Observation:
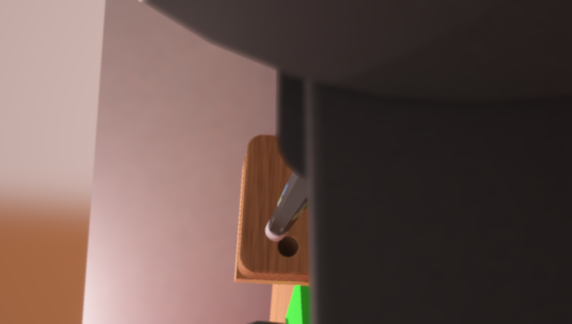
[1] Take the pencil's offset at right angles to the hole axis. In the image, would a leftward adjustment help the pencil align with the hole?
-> No
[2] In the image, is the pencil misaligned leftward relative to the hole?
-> Yes
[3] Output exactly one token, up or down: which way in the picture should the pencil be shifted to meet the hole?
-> down
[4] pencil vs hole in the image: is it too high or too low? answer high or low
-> high
